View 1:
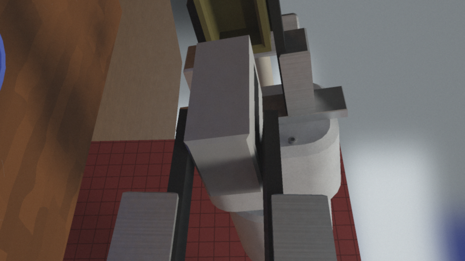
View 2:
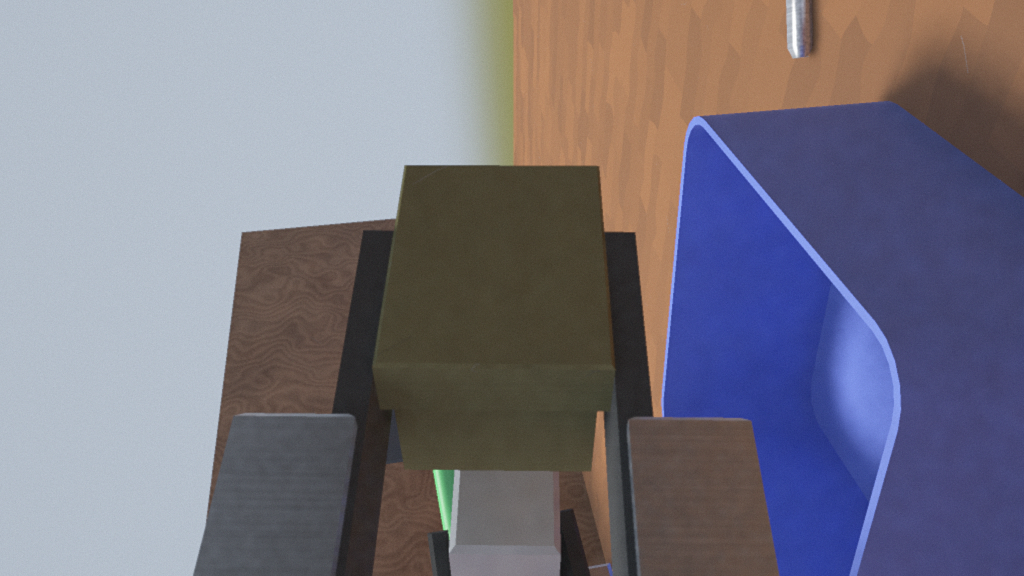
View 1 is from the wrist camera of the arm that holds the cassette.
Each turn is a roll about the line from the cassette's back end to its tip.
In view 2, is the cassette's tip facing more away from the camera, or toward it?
toward
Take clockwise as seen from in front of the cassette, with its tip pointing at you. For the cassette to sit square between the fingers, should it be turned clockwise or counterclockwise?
counterclockwise
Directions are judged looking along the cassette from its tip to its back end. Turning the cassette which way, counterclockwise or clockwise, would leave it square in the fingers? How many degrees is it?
counterclockwise, 12°
